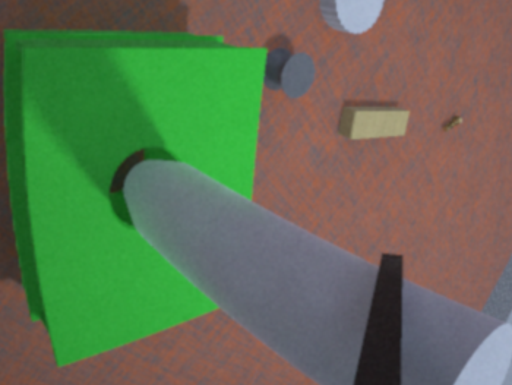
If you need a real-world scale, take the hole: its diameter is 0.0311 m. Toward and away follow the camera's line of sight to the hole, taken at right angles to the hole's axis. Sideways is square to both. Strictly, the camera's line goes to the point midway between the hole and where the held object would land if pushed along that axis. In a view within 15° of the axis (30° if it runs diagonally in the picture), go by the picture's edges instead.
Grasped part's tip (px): (149, 187)
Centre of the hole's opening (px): (148, 189)
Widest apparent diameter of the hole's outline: 83 px
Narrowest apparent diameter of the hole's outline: 68 px
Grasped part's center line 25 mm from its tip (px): (180, 212)
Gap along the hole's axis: 1.2 mm
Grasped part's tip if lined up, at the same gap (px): (150, 190)
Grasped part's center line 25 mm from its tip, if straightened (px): (185, 216)
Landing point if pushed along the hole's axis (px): (147, 186)
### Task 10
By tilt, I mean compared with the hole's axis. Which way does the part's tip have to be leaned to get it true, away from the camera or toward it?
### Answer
Toward
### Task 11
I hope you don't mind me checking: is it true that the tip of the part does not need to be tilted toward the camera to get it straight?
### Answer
No
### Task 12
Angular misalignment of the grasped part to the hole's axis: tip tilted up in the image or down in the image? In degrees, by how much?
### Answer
0°
